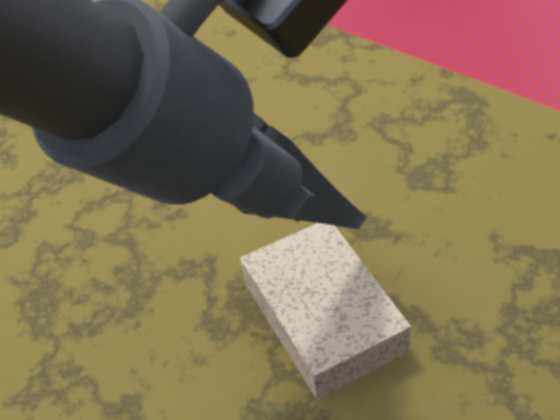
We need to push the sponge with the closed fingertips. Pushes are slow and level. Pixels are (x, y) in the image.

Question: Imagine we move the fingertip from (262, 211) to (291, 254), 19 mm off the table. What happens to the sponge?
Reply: It slides along with almost no turn.
